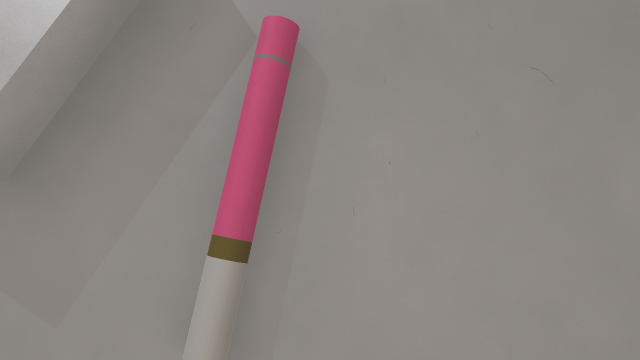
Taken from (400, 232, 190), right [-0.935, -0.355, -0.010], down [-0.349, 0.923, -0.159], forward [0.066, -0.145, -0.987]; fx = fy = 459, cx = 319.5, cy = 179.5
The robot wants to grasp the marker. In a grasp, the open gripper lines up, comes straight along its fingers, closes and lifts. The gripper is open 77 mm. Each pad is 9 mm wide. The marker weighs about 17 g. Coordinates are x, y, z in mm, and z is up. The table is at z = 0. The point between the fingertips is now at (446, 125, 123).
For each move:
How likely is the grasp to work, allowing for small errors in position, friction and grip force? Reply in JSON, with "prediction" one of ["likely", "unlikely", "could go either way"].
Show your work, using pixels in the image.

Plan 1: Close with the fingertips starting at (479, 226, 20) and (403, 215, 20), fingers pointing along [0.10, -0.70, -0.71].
Open fingertips: (135, 165) and (333, 209)
Their height above the table: 20 mm
Way in: clear.
Between the pads: nothing. They close 1 mm short of it.
Answer: {"prediction": "unlikely"}
